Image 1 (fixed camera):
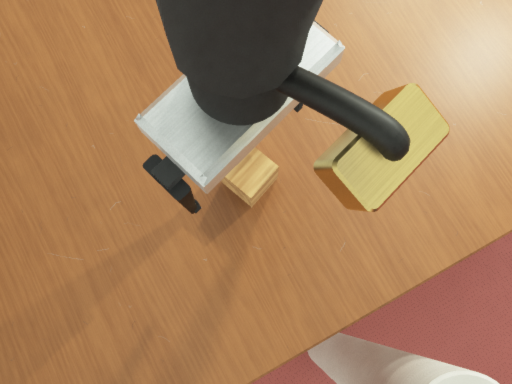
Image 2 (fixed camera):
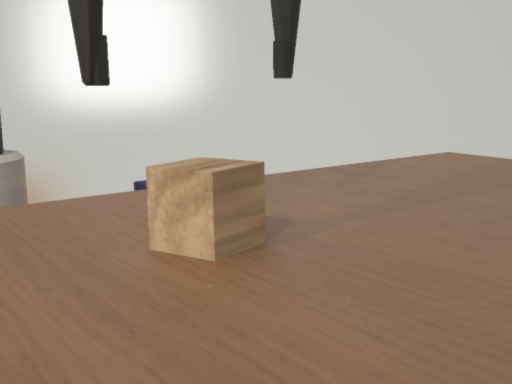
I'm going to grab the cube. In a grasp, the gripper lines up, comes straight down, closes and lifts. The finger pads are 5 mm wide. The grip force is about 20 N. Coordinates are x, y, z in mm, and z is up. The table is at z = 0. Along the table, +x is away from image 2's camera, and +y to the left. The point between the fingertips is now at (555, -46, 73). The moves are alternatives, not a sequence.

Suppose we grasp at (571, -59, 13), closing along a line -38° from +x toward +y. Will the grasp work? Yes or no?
Yes

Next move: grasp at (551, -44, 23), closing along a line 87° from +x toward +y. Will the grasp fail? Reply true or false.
false

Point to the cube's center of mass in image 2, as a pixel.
(207, 205)

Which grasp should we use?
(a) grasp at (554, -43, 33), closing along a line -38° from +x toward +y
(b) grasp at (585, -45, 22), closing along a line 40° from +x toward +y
(a)

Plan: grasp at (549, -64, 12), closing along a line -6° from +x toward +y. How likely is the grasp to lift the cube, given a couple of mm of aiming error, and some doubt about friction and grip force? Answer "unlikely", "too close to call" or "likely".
unlikely

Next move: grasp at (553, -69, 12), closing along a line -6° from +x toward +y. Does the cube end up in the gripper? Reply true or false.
false

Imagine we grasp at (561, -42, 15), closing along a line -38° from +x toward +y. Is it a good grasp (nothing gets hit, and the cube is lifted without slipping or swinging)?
Yes.

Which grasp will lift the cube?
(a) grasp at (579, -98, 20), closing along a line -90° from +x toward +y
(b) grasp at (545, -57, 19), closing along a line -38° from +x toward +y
(b)

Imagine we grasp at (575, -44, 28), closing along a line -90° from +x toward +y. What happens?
It slips out as the fingers close.

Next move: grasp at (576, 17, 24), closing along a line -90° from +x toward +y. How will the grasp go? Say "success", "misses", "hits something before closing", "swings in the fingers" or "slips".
hits something before closing
